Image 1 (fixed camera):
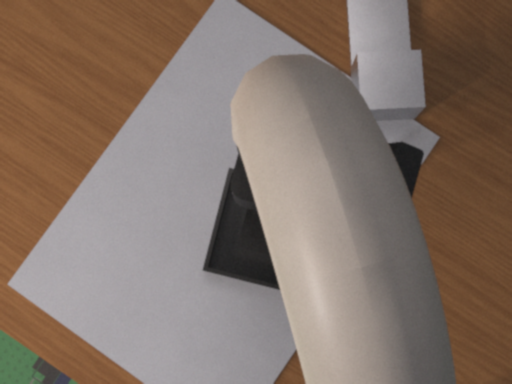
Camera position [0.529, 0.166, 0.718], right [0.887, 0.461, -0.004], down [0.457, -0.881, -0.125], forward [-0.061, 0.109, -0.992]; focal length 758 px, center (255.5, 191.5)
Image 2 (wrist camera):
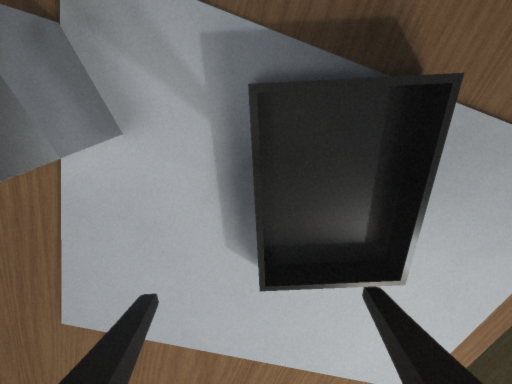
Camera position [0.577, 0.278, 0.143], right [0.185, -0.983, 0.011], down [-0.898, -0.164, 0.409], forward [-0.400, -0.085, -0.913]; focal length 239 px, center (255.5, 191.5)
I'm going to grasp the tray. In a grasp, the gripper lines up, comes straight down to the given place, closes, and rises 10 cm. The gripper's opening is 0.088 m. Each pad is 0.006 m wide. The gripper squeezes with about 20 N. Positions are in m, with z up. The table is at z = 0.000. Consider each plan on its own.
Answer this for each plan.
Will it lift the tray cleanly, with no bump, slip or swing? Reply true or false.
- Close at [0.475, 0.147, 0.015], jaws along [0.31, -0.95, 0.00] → false
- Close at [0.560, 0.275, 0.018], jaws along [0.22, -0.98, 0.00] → true
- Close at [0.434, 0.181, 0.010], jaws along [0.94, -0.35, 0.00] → false
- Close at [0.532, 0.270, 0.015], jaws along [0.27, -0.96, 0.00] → true
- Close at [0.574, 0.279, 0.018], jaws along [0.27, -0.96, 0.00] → false
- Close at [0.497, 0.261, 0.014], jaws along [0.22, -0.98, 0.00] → true
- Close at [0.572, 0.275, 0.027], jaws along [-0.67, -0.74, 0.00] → false
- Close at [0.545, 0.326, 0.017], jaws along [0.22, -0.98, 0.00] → false
